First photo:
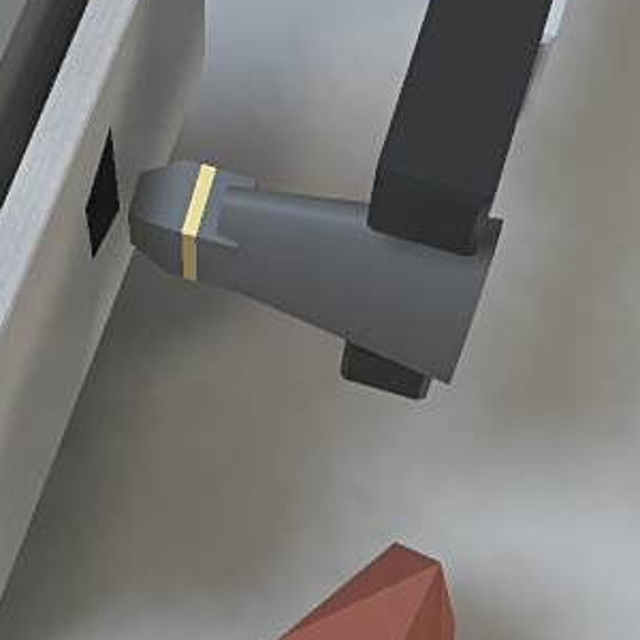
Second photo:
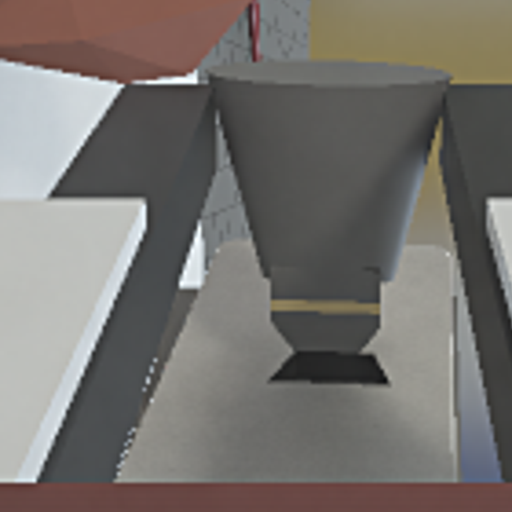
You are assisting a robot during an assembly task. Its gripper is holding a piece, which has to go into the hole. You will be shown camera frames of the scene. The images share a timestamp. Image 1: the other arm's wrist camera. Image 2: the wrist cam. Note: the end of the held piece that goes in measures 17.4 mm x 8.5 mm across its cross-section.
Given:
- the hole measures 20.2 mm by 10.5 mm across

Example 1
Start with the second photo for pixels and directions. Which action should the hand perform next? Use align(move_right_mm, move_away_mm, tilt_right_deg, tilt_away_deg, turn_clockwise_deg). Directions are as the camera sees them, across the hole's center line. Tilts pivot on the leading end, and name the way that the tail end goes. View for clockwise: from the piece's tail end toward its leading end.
align(0.6, 0.2, 0, 0, 0)
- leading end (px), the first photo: [135, 211]
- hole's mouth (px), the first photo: [102, 201]
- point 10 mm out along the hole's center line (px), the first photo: [175, 222]
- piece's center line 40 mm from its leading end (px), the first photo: [430, 295]
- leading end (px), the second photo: [328, 343]
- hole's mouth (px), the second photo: [332, 367]
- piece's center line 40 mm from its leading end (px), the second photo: [327, 109]
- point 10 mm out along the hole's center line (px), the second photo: [331, 312]
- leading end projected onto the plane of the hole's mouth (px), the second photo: [328, 367]
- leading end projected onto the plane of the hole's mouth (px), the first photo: [103, 202]
